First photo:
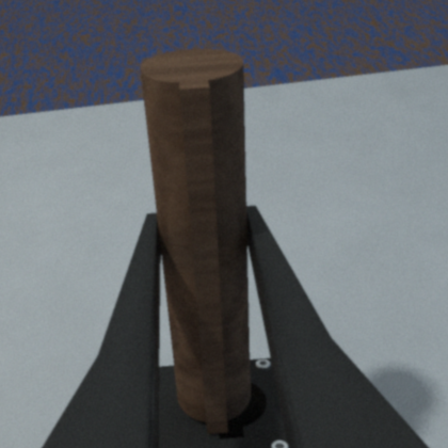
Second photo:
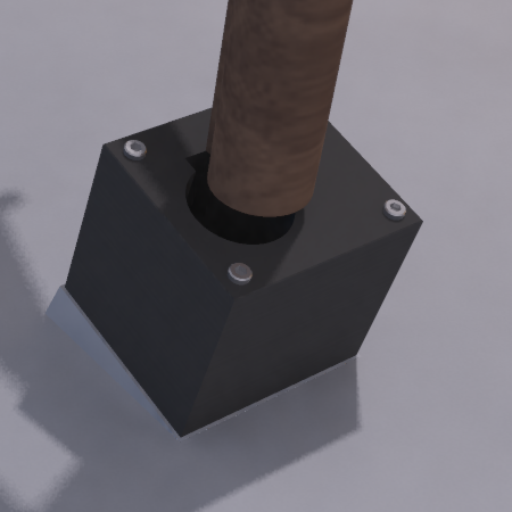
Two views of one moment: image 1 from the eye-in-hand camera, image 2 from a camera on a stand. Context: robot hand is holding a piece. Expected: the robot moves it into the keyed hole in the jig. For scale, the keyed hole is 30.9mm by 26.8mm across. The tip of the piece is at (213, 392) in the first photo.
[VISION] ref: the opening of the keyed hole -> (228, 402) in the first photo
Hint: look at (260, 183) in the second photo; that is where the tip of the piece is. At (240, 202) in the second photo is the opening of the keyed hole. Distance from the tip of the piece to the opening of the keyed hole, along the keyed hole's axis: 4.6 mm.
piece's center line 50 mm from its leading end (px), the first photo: (206, 277)
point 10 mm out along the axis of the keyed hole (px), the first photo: (226, 378)
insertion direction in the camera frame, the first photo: [0.08, 0.93, 0.36]
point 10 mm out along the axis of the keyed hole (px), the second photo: (251, 172)
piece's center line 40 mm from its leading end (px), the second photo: (286, 39)
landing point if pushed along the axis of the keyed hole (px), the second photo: (255, 196)
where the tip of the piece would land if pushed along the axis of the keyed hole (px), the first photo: (214, 403)
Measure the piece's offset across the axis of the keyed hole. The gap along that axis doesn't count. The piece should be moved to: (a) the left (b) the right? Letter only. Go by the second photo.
a
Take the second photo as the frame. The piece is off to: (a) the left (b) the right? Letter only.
b
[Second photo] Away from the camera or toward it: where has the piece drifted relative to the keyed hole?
Away from it
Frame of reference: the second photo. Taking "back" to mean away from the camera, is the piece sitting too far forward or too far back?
too far back
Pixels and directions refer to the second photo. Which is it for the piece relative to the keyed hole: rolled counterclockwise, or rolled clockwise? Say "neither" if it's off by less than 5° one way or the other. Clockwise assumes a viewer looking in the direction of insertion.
neither
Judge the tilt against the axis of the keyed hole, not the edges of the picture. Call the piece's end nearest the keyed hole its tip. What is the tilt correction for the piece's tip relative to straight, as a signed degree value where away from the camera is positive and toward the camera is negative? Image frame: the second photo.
+6°
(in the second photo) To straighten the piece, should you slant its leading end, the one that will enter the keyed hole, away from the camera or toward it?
away
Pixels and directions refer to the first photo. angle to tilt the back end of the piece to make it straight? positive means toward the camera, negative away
-10°
